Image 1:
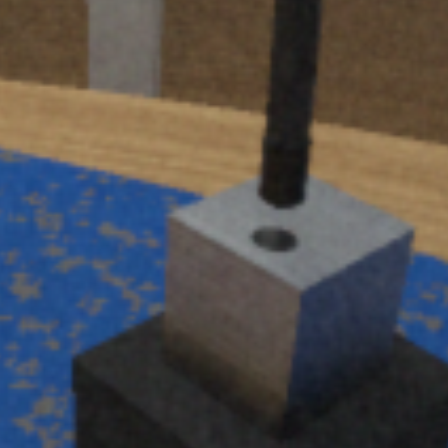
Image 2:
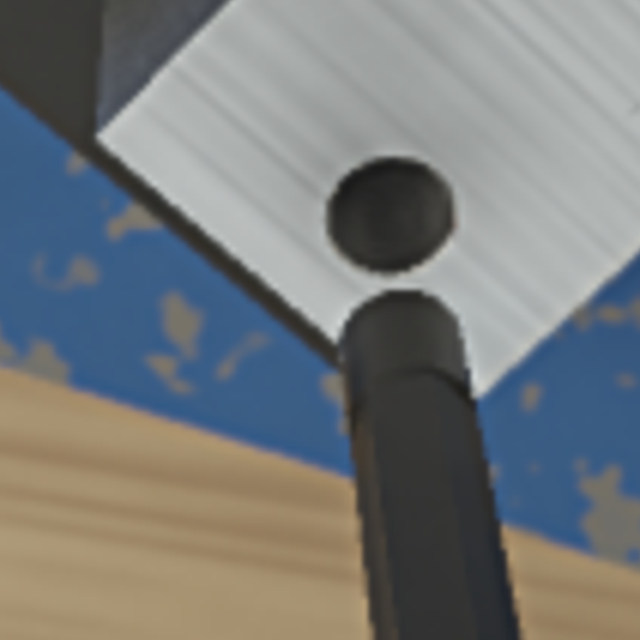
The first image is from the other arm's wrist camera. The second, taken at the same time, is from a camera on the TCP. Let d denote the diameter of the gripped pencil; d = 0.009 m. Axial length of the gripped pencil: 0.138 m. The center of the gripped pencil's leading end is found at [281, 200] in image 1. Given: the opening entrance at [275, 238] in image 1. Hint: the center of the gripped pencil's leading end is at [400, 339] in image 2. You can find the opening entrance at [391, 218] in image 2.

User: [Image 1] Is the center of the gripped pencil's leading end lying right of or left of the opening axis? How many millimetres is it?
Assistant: 0 mm
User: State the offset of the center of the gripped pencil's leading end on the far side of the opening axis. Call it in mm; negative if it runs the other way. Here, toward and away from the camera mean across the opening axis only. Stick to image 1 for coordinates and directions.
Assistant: -5
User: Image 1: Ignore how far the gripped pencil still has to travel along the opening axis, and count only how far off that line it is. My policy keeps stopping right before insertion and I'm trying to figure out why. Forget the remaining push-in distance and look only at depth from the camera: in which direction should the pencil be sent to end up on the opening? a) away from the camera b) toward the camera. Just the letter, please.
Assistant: a
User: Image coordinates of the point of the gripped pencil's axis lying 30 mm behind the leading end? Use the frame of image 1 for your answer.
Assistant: [295, 49]
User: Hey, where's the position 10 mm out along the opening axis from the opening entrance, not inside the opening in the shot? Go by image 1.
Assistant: [280, 193]
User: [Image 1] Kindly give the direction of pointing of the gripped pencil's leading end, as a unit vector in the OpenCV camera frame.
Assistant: [0.02, 0.79, 0.61]
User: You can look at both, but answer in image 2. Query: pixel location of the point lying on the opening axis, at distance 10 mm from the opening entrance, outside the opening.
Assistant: [400, 275]
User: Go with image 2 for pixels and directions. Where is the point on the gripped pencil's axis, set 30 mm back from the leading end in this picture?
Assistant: [432, 552]
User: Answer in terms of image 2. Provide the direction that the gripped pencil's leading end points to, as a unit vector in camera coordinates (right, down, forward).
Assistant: [-0.01, -0.51, 0.86]
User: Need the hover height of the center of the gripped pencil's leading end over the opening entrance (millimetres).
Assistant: 11 mm
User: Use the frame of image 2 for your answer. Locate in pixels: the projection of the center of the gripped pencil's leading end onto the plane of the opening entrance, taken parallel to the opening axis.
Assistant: [389, 273]
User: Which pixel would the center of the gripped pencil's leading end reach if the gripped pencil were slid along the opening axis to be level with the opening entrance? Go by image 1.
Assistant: [276, 250]
